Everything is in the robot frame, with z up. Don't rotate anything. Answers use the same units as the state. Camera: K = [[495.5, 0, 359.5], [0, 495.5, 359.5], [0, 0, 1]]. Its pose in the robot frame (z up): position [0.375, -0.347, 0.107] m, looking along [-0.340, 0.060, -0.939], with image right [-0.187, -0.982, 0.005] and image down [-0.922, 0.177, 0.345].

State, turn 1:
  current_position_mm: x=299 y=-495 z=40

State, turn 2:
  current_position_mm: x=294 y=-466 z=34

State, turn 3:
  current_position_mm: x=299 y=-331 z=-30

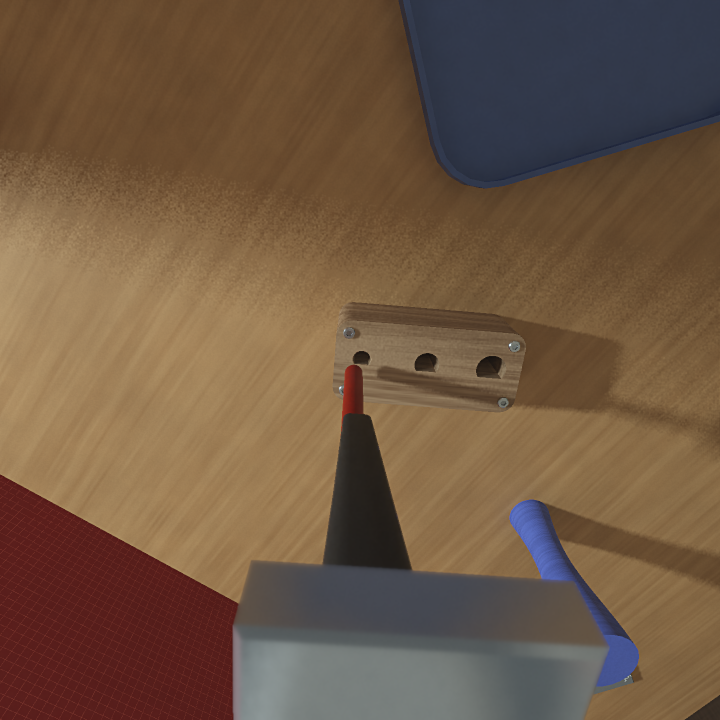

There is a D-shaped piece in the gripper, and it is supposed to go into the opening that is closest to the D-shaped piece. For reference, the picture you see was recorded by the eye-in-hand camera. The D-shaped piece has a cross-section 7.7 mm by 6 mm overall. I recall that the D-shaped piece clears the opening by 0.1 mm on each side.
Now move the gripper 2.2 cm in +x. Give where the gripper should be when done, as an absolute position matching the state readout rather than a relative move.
x=321 y=-331 z=-30
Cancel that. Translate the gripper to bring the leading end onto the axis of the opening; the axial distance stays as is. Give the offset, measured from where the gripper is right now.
x=2 y=-4 z=0
